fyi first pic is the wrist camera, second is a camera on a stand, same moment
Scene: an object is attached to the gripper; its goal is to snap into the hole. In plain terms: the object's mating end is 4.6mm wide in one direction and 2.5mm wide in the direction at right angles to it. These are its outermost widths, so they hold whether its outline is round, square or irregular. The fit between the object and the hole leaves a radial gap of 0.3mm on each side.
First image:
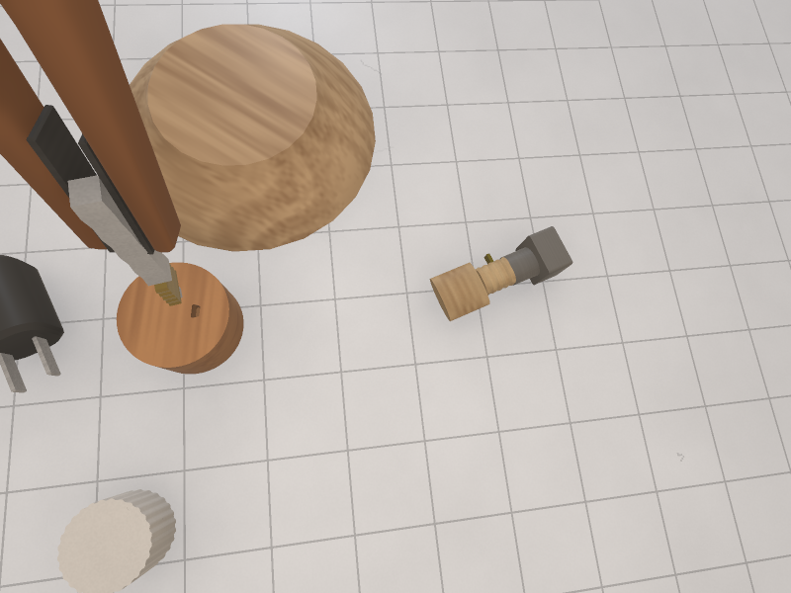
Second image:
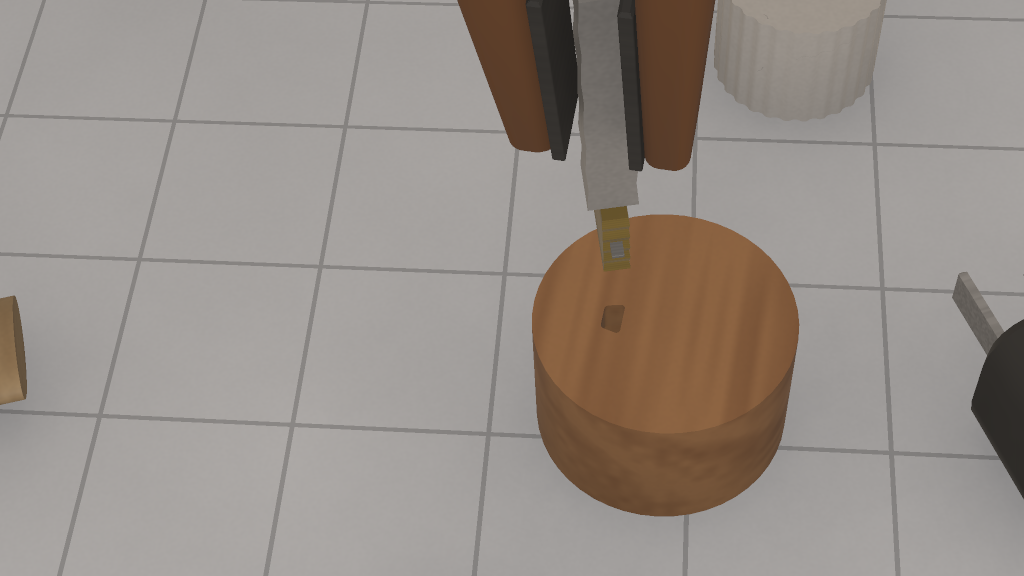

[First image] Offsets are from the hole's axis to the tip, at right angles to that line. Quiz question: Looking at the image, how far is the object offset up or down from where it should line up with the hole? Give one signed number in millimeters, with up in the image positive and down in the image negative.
+1.6 mm
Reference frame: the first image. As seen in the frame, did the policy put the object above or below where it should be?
Above
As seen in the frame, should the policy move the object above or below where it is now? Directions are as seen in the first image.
Below
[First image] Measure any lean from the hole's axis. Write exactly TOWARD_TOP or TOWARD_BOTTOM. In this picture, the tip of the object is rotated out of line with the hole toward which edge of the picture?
TOWARD_BOTTOM
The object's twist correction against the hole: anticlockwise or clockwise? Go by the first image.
The twist correction is clockwise.
